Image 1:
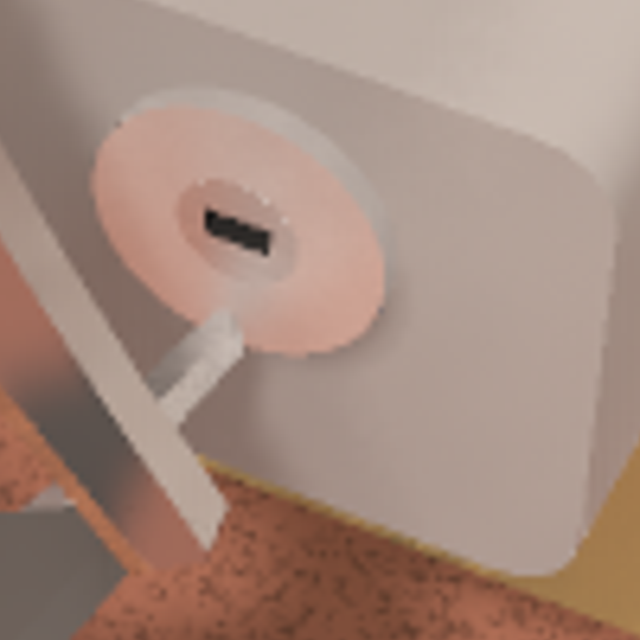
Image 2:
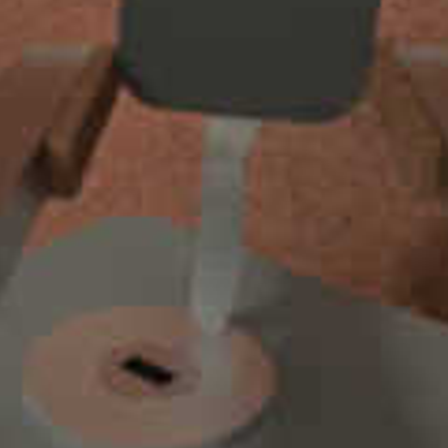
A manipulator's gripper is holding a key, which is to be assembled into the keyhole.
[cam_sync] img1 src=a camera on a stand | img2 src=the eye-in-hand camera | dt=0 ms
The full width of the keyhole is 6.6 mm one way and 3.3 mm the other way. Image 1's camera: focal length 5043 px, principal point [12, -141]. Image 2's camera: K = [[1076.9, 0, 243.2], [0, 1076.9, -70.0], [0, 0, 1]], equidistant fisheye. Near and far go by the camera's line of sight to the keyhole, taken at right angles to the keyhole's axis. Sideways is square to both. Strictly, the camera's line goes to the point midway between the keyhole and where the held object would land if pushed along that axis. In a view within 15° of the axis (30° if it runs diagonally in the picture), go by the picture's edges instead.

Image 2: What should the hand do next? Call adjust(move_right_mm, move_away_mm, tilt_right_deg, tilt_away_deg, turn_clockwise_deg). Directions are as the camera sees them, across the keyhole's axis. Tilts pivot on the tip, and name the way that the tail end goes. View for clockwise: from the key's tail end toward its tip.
adjust(-7.4, -9.1, -3, 7, 36)
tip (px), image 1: [228, 323]
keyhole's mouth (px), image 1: [237, 232]
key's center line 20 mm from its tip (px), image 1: [109, 453]
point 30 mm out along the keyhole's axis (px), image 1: [86, 458]
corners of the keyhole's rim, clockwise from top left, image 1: [204, 207], [271, 231], [270, 257], [203, 232]
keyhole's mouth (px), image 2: [148, 371]
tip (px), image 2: [212, 328]
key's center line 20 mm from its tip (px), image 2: [228, 192]
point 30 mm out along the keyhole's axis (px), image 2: [151, 134]
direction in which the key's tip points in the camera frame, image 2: [-0.10, 0.94, 0.32]
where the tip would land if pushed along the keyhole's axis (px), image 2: [212, 330]
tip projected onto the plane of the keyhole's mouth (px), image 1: [230, 321]
